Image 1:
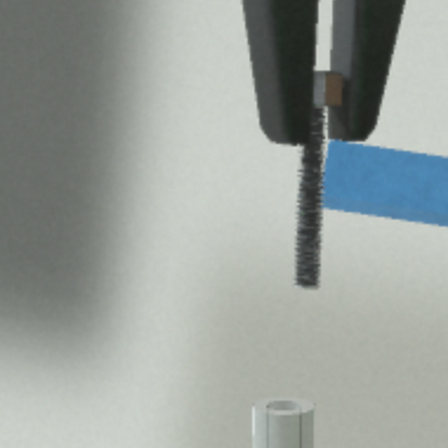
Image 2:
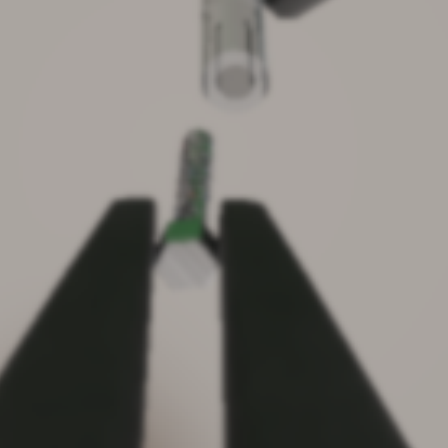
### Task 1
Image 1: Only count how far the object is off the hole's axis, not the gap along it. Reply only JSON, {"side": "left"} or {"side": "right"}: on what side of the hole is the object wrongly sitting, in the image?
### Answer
{"side": "right"}
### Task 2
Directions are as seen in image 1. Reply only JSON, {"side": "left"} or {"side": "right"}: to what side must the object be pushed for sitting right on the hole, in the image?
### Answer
{"side": "left"}
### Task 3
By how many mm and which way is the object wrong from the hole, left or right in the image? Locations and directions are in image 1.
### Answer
2.3 mm right
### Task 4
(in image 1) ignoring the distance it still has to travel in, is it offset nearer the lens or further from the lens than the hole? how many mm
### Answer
further from the lens, 2.7 mm
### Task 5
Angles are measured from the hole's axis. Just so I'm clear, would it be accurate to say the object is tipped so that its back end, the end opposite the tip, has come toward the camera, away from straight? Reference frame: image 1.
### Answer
No
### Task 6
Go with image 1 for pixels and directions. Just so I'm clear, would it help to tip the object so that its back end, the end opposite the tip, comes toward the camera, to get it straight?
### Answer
Yes
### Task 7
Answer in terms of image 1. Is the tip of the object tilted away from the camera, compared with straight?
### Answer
No
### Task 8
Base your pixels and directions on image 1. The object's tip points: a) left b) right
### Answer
a
